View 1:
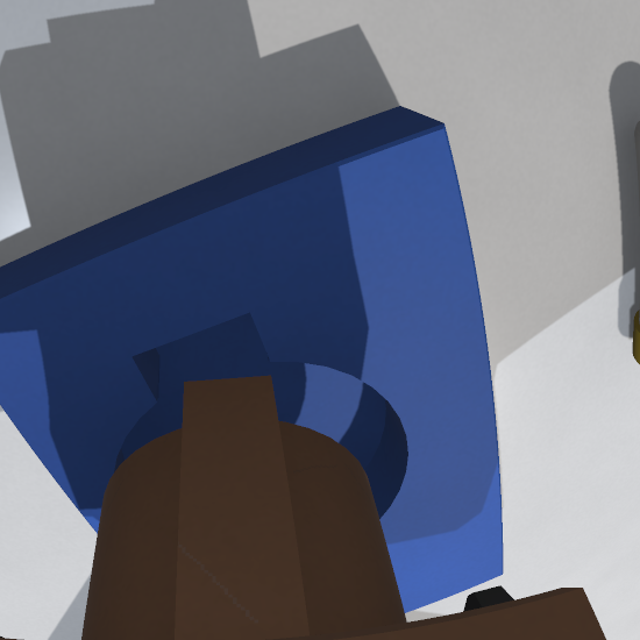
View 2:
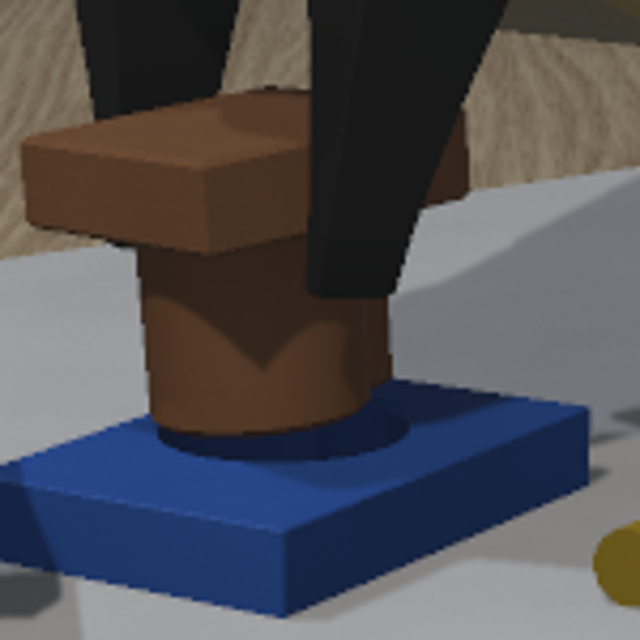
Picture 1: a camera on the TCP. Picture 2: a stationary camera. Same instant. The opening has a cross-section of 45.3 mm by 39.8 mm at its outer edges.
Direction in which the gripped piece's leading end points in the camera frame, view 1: [0.00, -0.50, 0.87]
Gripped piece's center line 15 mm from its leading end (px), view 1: [242, 609]
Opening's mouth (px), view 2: [283, 429]

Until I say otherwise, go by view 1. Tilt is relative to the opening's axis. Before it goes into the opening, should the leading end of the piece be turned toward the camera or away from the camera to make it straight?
away

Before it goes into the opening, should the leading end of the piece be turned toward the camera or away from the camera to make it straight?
away
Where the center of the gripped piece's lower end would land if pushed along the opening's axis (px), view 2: [261, 426]
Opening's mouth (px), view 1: [264, 487]
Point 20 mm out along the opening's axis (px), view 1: [286, 612]

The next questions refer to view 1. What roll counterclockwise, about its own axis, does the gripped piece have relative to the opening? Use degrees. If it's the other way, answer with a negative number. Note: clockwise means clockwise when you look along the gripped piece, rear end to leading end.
-17.2

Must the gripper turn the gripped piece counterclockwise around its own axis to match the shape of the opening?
Yes
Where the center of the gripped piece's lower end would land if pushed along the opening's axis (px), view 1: [235, 497]

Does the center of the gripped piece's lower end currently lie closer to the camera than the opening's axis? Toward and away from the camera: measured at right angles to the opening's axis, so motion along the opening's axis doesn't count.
No

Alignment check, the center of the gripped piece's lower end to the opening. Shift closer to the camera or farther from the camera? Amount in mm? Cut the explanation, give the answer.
Closer, 1 mm
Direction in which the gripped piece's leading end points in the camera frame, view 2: [0.11, 0.92, 0.38]
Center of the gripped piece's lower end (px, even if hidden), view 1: [237, 511]
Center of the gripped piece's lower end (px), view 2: [260, 411]
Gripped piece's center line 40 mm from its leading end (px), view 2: [240, 154]

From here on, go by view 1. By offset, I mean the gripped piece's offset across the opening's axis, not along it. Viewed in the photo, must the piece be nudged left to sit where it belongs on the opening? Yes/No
No

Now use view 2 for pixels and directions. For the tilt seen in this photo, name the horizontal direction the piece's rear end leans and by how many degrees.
Left, 3.8°

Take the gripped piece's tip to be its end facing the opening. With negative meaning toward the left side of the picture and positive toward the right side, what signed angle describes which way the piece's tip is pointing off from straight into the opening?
+3.8°
